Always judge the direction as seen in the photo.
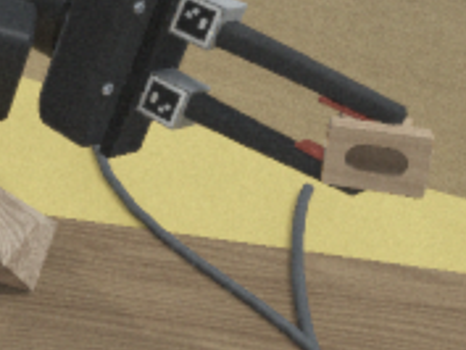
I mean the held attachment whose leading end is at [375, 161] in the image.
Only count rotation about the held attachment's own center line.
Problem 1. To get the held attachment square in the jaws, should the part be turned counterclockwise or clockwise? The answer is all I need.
clockwise
